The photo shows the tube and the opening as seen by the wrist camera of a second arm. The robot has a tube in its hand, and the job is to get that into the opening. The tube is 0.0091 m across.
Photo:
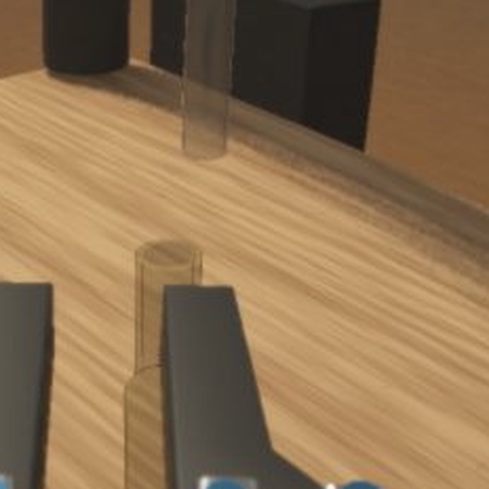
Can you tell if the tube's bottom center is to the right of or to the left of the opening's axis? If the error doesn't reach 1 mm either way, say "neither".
Right
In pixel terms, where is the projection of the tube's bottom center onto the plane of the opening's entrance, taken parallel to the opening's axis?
(199, 245)
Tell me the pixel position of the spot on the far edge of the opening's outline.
(169, 242)
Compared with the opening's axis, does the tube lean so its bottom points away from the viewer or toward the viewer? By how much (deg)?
0°
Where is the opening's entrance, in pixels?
(168, 254)
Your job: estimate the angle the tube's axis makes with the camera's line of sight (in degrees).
68
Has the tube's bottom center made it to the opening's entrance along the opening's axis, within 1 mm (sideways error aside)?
No
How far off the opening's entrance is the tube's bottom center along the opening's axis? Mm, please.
20.9 mm
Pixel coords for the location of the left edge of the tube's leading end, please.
(180, 151)
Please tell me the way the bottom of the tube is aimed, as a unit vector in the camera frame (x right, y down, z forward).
[-0.04, 0.80, 0.60]
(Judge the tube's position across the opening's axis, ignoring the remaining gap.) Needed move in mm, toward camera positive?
4.7 mm
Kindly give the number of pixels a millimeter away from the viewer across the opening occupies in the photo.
2.3
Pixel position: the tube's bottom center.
(203, 151)
